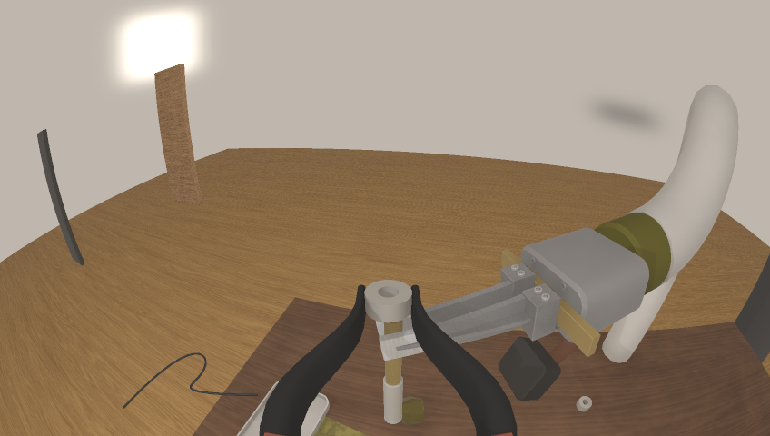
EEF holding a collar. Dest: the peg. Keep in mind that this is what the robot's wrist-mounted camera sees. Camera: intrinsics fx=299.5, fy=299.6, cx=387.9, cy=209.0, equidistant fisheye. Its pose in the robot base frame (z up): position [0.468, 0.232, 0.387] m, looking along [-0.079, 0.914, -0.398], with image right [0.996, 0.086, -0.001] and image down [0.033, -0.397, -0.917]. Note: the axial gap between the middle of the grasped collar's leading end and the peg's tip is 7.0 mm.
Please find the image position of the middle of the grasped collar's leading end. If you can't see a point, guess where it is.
(388, 308)
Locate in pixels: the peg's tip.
(393, 317)
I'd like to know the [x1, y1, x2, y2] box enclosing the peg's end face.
[383, 312, 402, 323]
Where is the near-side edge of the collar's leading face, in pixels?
(388, 323)
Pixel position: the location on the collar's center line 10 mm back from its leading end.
(388, 293)
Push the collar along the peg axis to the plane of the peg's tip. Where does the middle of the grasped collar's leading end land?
(388, 319)
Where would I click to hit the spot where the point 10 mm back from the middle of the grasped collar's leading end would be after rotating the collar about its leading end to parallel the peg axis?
(388, 293)
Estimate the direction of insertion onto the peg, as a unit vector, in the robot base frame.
[0.02, -0.10, -1.00]
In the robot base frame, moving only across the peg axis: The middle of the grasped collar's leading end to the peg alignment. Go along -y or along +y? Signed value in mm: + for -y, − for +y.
-1.3
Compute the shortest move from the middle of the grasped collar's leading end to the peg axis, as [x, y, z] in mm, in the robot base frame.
[2.5, 1.3, -0.1]
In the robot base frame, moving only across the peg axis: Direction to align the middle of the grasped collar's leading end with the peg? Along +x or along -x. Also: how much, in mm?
+x, 2.5 mm
